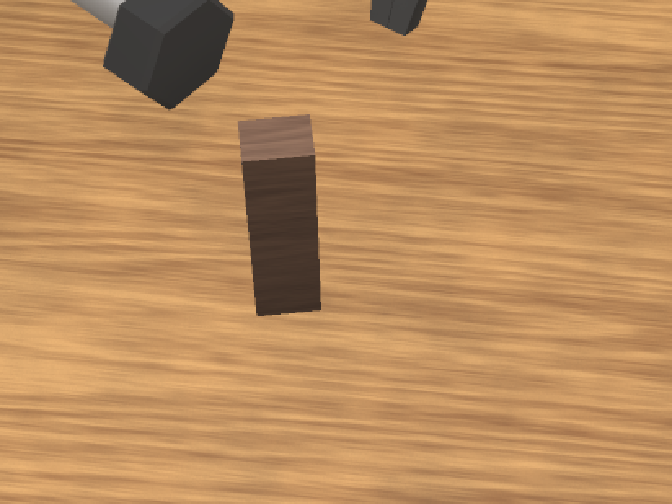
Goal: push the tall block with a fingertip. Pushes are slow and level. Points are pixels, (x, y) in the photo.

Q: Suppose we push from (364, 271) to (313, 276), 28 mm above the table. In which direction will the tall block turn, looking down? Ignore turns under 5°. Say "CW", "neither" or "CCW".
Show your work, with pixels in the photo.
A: In the photo, it goes mostly left.
The center of mass is at (281, 221). Projected to the push's height, it's at (284, 260).
The push's line passes below the center of mass.
Pushing left, below the center of mass, turns it clockwise.
Answer: CW
